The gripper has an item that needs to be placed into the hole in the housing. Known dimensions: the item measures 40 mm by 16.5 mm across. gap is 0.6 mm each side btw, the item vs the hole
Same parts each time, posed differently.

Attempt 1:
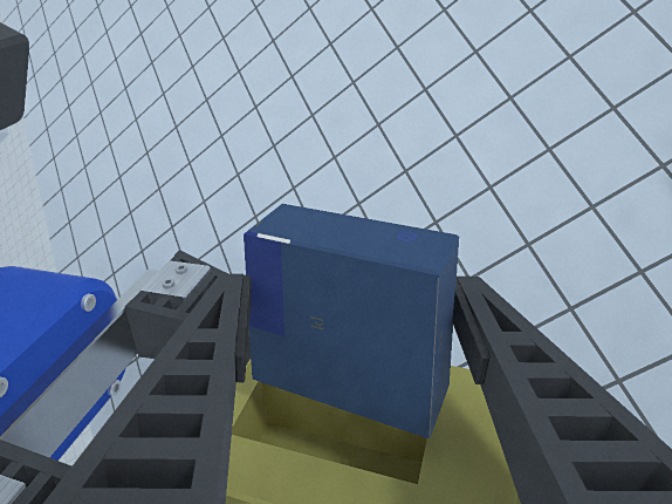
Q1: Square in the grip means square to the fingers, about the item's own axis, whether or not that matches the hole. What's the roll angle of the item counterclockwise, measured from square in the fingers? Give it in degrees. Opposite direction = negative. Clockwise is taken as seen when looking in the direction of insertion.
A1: -27.7
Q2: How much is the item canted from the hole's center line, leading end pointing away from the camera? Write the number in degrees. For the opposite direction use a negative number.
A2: -4.8
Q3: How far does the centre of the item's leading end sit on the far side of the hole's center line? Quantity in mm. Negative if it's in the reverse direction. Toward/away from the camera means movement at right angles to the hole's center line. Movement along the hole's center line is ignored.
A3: +4.0
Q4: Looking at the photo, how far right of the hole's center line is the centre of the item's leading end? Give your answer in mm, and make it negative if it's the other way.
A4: +4.9
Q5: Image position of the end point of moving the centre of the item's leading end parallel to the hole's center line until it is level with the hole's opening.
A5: x=351, y=407

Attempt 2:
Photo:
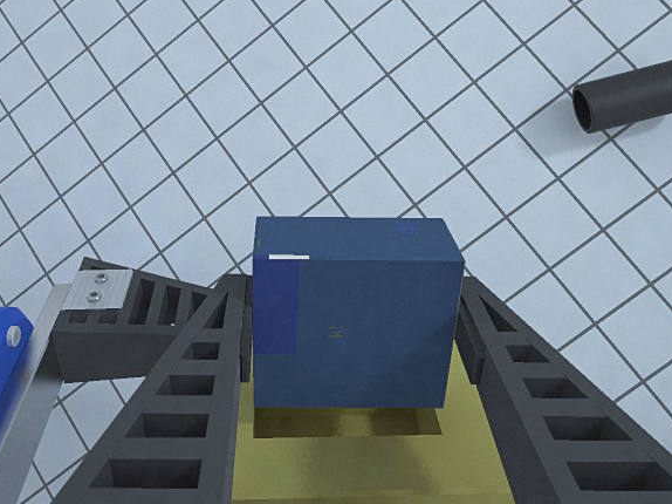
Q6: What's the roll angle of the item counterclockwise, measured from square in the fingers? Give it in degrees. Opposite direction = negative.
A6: 0.0
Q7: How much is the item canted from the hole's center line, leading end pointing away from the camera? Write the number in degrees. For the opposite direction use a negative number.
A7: -5.8
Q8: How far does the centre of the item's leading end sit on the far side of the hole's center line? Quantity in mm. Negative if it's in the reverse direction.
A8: -0.5
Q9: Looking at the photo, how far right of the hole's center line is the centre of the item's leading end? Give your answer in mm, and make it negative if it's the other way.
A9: -0.1
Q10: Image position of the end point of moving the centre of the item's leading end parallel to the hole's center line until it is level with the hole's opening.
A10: x=342, y=403

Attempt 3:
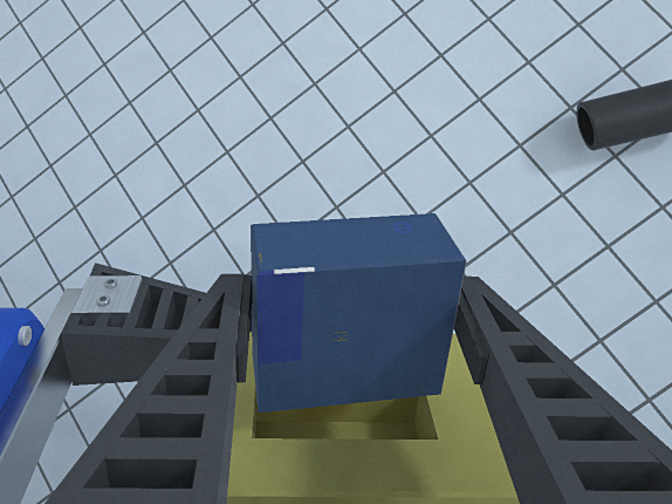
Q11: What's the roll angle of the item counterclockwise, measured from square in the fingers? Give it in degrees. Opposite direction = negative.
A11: +7.3
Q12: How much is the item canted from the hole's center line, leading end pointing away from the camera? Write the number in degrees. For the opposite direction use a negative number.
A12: +1.2
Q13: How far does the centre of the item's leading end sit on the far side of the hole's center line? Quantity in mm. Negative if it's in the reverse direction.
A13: -0.4
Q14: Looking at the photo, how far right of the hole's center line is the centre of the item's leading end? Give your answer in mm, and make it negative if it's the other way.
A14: -0.2
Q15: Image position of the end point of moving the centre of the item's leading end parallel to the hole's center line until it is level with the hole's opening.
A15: x=340, y=407

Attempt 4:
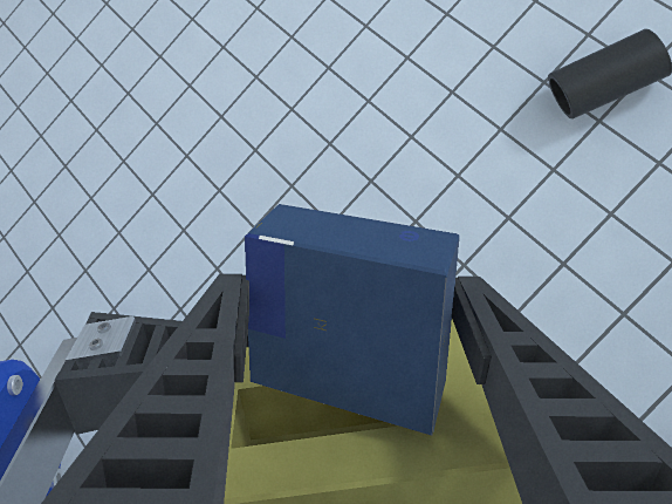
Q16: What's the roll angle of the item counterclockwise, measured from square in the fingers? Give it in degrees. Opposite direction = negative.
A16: -23.4
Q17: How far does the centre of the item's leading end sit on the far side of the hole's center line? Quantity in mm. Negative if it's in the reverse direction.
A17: -1.3
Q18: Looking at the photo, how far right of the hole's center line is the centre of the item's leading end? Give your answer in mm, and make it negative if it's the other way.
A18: +6.1
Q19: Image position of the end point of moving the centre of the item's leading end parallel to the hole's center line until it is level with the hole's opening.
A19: x=351, y=404

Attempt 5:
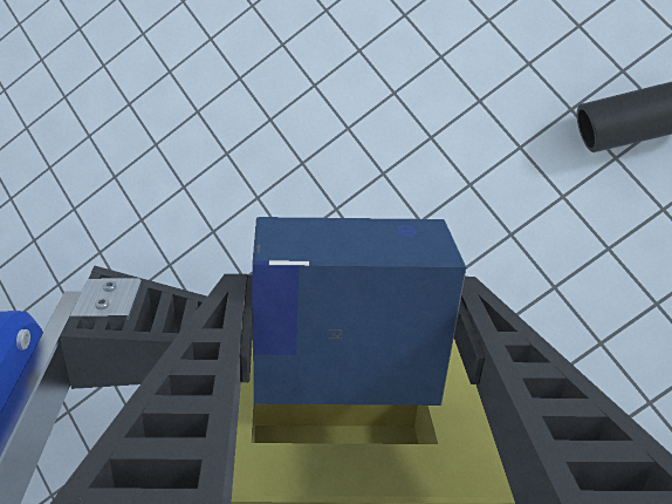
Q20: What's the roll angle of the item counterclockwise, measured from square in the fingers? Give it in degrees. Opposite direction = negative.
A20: 0.0
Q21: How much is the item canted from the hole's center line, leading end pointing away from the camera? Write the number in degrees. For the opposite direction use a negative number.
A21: 0.0
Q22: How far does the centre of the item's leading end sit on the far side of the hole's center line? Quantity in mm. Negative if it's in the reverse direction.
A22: 0.0
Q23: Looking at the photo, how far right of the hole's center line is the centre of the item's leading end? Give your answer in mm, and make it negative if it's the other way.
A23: 0.0
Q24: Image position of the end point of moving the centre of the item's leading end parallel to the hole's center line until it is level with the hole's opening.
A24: x=341, y=410

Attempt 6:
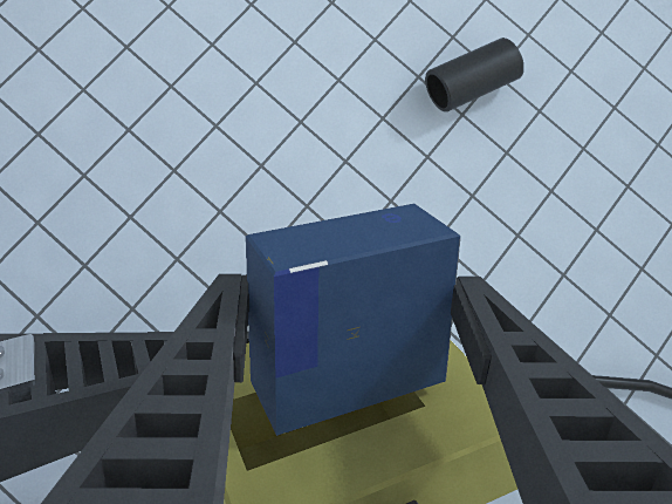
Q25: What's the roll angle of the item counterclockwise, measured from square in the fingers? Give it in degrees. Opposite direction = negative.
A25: +21.3
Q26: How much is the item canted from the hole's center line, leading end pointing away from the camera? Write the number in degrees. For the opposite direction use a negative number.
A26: -4.1
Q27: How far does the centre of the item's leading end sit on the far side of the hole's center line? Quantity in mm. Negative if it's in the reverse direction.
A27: +3.8
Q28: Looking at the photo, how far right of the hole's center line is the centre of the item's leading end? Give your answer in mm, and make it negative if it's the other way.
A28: +5.2
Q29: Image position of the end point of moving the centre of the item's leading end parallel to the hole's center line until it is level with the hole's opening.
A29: x=347, y=393

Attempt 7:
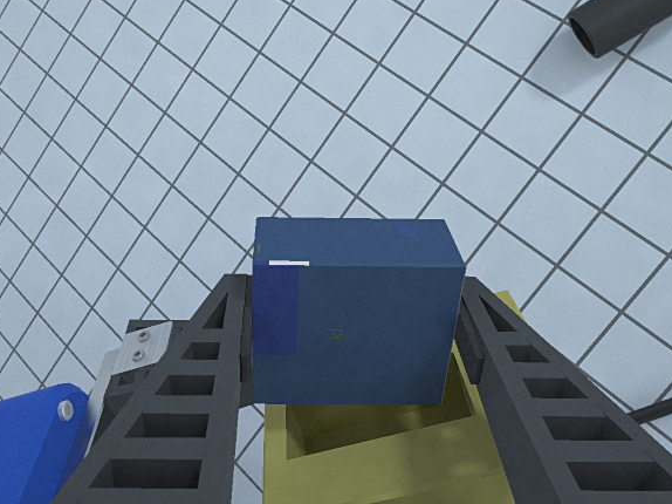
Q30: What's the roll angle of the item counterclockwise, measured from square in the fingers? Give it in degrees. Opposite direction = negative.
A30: 0.0
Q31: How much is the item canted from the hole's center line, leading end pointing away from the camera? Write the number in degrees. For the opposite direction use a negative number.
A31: +3.4
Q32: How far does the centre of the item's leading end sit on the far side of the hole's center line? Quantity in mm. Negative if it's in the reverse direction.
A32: +4.2
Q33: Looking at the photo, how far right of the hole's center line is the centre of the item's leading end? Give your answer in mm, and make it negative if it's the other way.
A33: -4.1
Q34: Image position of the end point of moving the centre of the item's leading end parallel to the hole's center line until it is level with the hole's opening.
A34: x=351, y=396
